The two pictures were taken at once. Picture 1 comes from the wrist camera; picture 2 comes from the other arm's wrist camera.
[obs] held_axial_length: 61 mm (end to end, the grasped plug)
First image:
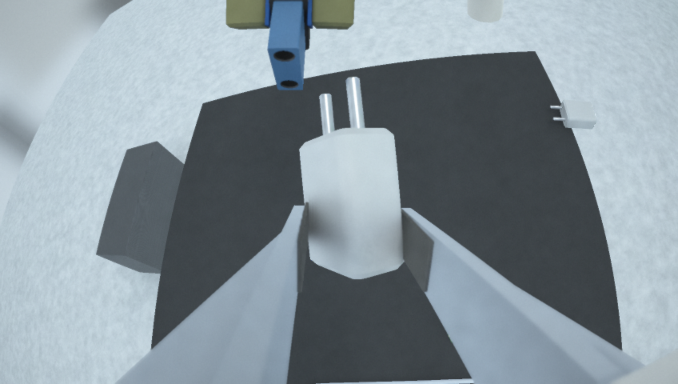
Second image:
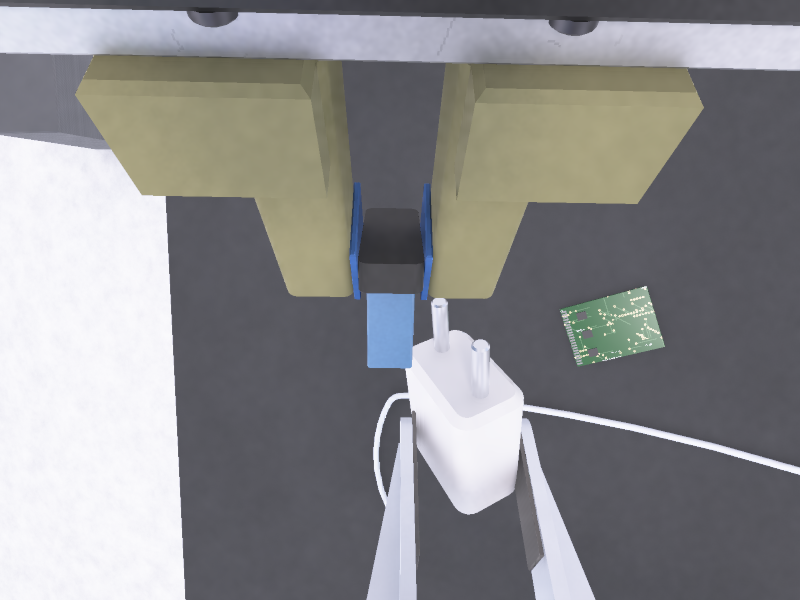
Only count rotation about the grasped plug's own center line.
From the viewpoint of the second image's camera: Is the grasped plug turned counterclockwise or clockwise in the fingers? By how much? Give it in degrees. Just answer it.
Counterclockwise, 26°
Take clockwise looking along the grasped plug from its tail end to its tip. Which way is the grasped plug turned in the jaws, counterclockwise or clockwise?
Clockwise
